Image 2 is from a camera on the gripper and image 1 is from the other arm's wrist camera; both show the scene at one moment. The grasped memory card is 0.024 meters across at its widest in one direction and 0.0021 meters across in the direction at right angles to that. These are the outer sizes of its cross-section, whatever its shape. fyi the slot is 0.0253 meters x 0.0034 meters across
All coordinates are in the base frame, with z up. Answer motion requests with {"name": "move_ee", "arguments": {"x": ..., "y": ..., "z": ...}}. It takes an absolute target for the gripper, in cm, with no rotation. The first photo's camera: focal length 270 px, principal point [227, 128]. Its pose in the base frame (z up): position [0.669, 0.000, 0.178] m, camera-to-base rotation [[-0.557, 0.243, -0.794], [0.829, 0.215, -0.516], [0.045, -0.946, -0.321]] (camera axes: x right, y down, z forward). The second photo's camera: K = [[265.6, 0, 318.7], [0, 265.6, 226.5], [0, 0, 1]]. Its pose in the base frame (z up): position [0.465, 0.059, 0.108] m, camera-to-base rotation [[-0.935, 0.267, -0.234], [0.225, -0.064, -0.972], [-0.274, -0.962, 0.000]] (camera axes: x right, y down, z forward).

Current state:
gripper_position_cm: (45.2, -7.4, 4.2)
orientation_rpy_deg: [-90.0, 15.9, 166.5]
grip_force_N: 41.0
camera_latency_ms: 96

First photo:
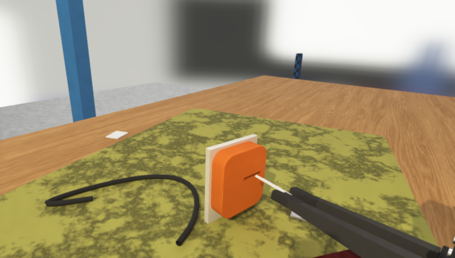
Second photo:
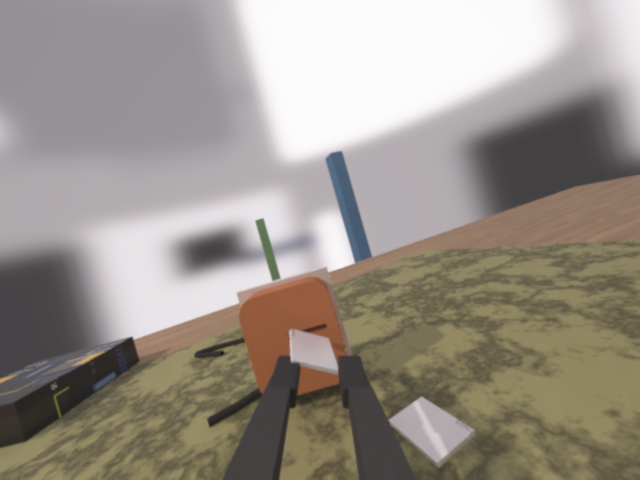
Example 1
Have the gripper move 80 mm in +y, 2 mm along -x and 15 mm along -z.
{"name": "move_ee", "arguments": {"x": 45.0, "y": 0.6, "z": 2.7}}
